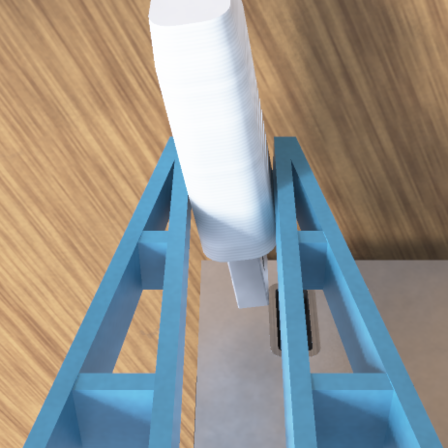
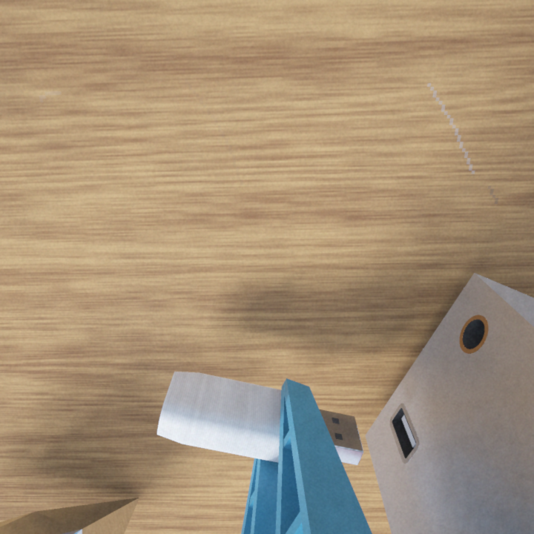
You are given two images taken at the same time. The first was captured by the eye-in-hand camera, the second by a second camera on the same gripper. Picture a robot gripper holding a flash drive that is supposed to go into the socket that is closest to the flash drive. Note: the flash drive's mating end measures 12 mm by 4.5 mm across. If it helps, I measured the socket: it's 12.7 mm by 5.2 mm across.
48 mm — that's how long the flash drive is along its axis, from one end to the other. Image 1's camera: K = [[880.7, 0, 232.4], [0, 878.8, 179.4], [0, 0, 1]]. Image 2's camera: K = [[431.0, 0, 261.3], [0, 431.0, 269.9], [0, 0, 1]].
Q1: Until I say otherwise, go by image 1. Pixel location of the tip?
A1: (253, 277)
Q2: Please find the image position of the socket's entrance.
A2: (293, 318)
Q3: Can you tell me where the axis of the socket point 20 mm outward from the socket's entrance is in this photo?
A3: (299, 223)
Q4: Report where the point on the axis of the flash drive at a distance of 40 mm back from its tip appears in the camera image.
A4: (203, 46)
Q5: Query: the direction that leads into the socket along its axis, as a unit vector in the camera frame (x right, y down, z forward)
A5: [0.00, 0.77, 0.64]
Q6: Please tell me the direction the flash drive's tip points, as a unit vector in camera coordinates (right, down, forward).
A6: [0.16, 0.76, 0.63]
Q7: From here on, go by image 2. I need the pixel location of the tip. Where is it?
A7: (356, 439)
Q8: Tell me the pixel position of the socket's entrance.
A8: (403, 432)
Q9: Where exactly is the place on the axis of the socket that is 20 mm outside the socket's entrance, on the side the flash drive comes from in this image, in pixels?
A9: (330, 405)
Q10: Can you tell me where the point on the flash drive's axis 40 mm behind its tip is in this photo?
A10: (197, 407)
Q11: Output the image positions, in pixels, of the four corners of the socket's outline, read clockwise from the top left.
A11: (401, 406), (417, 444), (405, 459), (391, 421)
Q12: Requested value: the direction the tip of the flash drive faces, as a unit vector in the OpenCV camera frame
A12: [0.97, 0.22, 0.07]
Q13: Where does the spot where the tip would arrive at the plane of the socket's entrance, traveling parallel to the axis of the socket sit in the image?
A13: (391, 451)
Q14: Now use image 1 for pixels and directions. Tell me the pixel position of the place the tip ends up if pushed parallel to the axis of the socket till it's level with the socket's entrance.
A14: (252, 321)
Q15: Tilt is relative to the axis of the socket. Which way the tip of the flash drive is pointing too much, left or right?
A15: It points too much to the right.
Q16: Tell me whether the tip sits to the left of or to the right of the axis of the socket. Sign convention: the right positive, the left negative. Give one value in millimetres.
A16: -6
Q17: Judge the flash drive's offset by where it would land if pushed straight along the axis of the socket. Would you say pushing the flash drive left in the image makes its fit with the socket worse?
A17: Yes
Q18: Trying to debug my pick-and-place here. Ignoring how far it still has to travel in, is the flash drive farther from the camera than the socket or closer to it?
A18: Closer
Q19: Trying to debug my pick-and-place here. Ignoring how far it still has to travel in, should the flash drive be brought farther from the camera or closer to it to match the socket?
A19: Farther
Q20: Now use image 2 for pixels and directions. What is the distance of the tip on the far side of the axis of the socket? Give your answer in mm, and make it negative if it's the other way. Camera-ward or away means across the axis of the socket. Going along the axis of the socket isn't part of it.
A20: 3
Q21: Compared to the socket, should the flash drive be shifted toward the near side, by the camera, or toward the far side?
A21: Toward the near side, 3 mm.
